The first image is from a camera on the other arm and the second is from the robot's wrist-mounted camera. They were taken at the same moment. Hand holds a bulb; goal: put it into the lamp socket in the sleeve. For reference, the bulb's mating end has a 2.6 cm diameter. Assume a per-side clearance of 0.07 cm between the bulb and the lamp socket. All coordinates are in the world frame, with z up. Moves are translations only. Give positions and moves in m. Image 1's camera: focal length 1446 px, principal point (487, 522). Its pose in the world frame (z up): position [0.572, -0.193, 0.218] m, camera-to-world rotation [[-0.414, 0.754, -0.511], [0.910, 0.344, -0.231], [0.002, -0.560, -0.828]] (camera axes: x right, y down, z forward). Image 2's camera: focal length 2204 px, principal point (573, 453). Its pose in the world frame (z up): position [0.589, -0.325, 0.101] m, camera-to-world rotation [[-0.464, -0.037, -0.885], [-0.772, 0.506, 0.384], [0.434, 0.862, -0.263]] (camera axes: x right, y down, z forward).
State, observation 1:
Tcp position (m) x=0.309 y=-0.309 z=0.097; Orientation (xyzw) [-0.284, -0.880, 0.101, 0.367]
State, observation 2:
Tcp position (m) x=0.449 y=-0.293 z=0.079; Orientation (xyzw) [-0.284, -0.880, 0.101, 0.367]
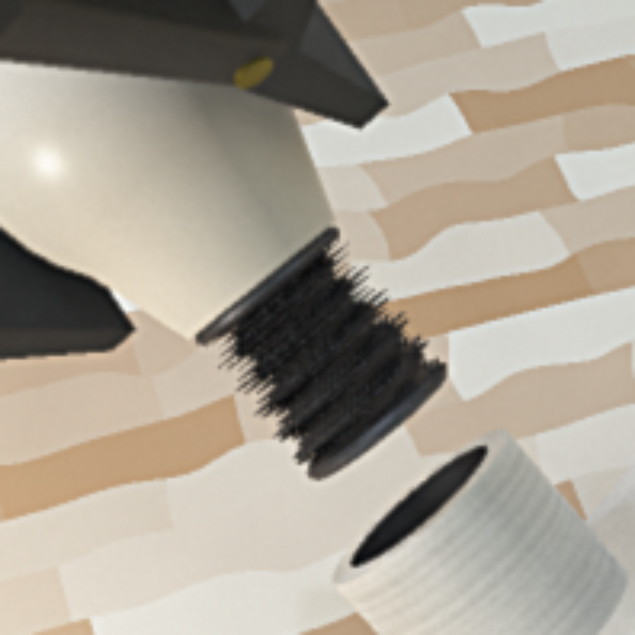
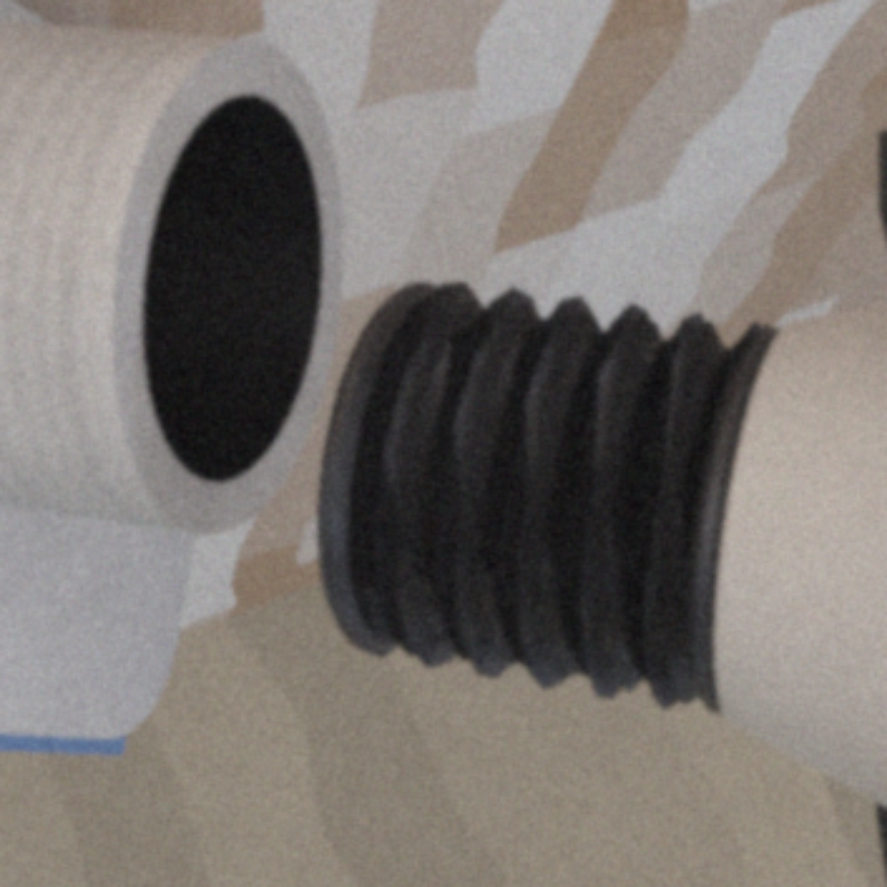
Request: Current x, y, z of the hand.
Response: x=0.449 y=-0.293 z=0.079
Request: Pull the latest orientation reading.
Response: [-0.284, -0.880, 0.101, 0.367]
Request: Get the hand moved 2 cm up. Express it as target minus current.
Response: x=0.000 y=0.000 z=0.020
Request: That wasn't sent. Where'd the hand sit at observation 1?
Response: x=0.309 y=-0.309 z=0.097
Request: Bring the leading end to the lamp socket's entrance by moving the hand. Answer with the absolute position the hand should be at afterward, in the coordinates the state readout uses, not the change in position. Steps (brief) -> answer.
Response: Now at x=0.449 y=-0.293 z=0.079
Move by x=0.000 y=0.005 z=-0.017
x: 0.449 + 0.000 = 0.449
y: -0.293 + 0.005 = -0.288
z: 0.079 - 0.017 = 0.062
Final answer: x=0.449 y=-0.288 z=0.062
